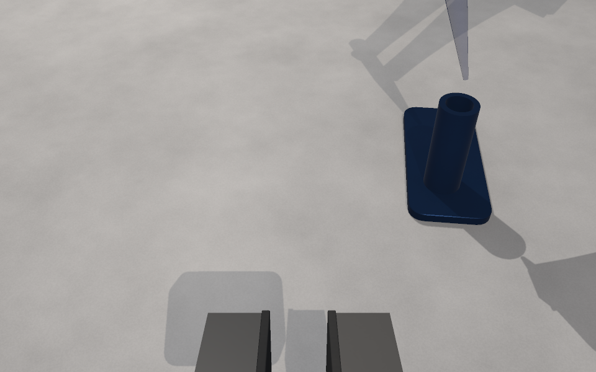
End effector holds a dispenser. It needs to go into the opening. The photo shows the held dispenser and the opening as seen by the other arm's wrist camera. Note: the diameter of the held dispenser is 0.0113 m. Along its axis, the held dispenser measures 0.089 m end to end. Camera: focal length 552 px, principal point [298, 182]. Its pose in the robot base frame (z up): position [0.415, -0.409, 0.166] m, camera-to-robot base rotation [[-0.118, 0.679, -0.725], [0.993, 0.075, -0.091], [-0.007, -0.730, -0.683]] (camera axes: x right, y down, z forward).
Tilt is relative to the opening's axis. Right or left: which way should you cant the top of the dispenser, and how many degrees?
Right, 18 degrees
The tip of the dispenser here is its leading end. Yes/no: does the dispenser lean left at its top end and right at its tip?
yes
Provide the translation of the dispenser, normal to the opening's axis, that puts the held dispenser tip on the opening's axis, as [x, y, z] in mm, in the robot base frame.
[0.3, -0.2, 0.0]
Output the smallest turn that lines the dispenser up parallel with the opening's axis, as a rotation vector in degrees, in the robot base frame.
[-16, 14, 0]
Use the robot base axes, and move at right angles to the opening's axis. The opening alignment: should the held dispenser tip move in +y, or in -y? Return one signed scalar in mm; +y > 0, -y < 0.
0
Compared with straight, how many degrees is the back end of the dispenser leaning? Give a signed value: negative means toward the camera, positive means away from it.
+11°
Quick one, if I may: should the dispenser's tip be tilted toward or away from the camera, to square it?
Away
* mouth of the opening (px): [459, 104]
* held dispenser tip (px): [465, 79]
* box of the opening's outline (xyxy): [445, 96, 474, 112]
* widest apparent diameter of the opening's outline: 29 px
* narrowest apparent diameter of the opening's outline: 16 px
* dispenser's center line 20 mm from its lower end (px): [460, 36]
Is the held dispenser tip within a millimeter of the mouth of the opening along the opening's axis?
no
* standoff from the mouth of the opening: 14 mm
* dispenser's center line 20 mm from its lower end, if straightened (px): [475, 39]
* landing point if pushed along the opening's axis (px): [460, 103]
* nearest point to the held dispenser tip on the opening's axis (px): [465, 79]
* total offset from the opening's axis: 0 mm
